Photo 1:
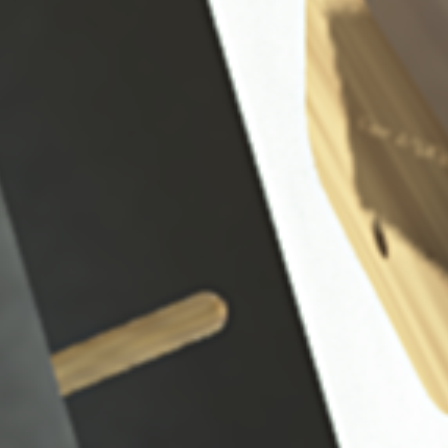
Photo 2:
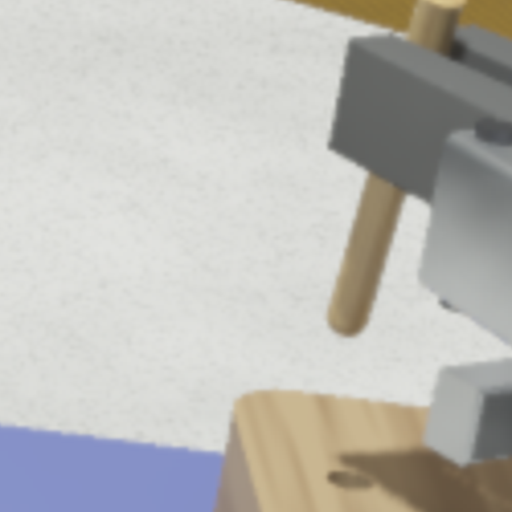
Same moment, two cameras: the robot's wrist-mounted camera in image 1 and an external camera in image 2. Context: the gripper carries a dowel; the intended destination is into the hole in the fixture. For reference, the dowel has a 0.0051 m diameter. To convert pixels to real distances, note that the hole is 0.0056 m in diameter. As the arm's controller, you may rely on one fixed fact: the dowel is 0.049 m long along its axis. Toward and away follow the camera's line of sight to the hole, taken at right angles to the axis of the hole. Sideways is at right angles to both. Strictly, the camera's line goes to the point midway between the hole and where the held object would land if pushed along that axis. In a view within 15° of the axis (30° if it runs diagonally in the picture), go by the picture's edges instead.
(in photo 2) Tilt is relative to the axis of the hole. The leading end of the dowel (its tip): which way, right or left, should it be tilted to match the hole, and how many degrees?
Right, 4°
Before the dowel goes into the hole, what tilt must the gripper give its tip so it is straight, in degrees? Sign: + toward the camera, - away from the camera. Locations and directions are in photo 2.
+10°
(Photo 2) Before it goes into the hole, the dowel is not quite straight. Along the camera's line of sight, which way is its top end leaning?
Toward the camera
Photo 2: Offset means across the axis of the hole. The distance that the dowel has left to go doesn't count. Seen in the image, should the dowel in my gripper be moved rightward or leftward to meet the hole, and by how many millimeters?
Rightward, 4.1 mm
